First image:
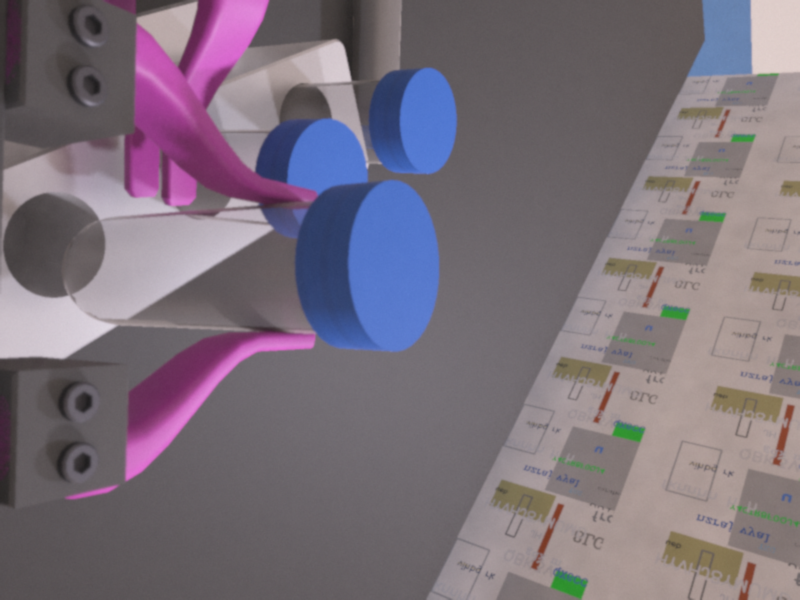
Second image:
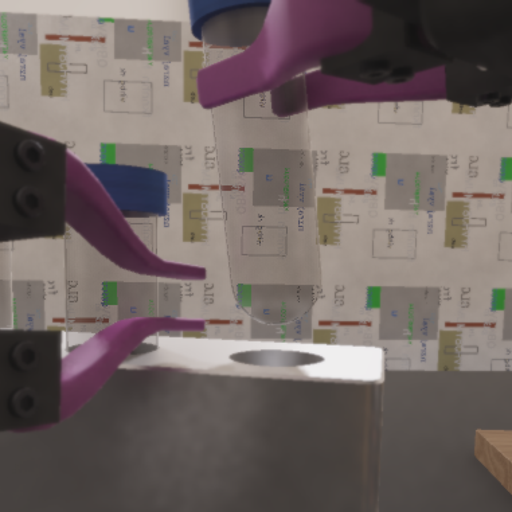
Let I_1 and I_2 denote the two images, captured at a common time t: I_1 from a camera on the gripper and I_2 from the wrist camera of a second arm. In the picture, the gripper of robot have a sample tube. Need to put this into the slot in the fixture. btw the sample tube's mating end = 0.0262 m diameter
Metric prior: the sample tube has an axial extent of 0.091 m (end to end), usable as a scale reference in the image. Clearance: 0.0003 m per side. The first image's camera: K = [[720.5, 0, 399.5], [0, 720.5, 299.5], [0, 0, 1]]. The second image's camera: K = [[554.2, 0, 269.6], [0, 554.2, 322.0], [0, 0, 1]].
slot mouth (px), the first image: (57,245)
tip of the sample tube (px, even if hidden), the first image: (88,271)
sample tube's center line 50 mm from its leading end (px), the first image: (234,269)
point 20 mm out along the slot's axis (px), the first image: (103,252)
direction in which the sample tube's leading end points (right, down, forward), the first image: [-0.85, -0.01, 0.52]
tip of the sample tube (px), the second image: (280,323)
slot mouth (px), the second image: (277,357)
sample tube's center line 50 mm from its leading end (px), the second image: (262,144)
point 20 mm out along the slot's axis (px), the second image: (278,285)
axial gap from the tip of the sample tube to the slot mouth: 9 mm
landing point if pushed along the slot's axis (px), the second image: (279,353)
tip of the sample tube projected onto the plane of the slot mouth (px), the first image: (69,267)

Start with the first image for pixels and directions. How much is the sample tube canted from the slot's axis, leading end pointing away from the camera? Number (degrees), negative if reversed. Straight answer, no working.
-2.4

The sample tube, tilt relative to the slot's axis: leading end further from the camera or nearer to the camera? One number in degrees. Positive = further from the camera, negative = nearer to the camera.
-2.4

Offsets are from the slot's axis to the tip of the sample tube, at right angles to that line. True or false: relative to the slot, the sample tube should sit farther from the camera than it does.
False

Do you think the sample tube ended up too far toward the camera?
No

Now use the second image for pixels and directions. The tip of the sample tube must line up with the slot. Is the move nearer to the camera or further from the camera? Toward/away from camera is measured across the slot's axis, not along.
nearer
